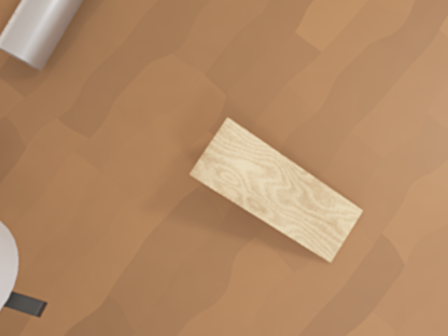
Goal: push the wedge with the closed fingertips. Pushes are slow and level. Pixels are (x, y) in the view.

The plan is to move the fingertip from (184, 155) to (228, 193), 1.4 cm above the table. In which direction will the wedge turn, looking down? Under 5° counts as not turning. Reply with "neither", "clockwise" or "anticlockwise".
anticlockwise
